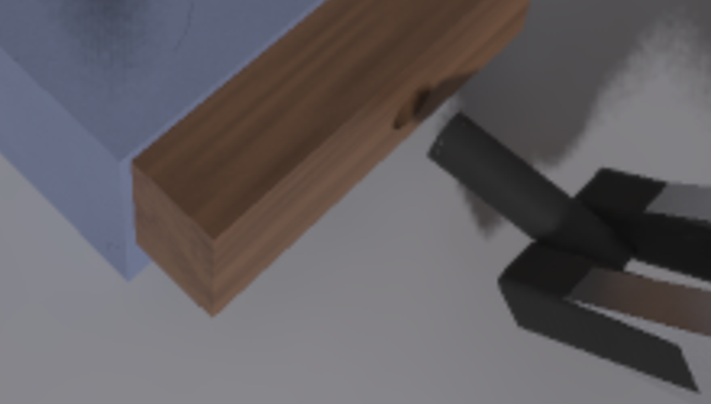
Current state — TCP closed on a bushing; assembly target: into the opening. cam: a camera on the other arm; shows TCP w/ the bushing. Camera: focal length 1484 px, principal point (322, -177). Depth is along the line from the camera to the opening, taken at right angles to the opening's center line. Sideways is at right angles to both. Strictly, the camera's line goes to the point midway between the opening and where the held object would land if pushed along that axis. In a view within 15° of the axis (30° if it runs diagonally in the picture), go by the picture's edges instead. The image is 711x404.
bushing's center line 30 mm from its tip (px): (612, 265)
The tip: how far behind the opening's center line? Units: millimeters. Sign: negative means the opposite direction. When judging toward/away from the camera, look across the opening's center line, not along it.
-0.1
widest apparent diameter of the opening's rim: 59 px
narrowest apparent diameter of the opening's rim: 17 px
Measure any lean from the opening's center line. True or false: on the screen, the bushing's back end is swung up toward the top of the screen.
True
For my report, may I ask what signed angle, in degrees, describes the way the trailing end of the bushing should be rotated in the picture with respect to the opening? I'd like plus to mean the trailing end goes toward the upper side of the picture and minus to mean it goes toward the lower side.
-2°
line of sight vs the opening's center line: 74°
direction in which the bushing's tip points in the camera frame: [-0.77, -0.55, 0.34]
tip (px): (444, 134)
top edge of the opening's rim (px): (430, 83)
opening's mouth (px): (412, 106)
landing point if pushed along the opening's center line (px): (411, 107)
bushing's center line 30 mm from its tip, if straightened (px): (606, 269)
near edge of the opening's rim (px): (405, 100)
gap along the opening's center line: 6.5 mm
